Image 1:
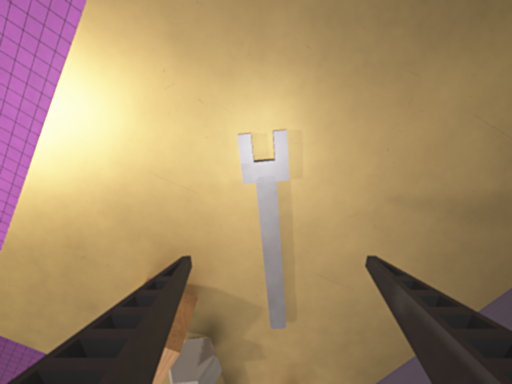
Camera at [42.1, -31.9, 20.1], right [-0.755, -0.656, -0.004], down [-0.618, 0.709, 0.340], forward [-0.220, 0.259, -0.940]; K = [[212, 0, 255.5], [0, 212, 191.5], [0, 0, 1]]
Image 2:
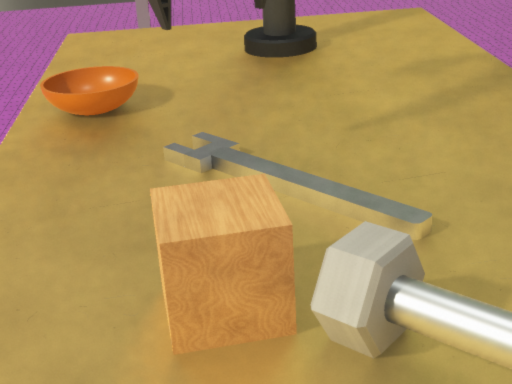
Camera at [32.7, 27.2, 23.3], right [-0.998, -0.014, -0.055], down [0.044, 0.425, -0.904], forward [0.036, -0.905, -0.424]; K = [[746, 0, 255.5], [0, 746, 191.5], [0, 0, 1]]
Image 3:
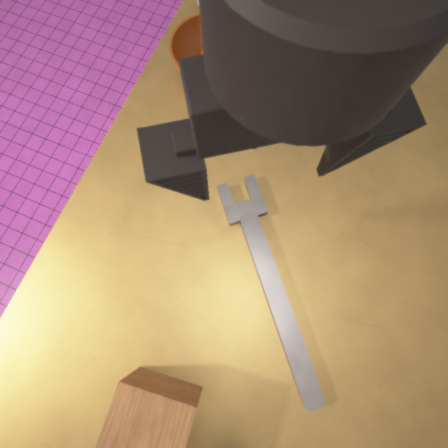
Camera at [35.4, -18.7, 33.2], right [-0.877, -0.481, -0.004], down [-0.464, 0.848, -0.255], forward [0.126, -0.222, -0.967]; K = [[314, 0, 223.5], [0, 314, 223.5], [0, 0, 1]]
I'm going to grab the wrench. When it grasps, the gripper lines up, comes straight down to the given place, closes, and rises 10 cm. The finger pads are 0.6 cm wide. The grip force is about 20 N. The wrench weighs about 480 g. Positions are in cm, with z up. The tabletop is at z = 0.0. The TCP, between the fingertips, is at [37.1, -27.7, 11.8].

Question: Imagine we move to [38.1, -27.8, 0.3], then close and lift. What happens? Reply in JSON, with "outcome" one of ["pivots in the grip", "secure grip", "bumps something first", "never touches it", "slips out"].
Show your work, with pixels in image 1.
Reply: Open fingertips: [218, 178] and [303, 177]
Their height above the table: 0.3 cm
Way in: clear.
The fingers overlap it by 0.9 cm from their tips.
Width at the pads: 4.3 cm
Once gripped, the pads press on it head-on.
Weight: about 480 g
Center of mass: [270, 236], 6.3 cm horizontally from the middle of where it's gripped
That's more twist than the pads can resist.
Answer: {"outcome": "pivots in the grip"}

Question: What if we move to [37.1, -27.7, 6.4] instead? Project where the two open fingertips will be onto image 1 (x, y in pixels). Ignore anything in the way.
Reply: [213, 212] and [329, 211]

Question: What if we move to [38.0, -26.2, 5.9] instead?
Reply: [194, 215] and [304, 215]

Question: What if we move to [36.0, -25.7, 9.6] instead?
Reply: [198, 268] and [333, 268]

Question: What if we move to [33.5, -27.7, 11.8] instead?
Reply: [249, 299] and [411, 299]
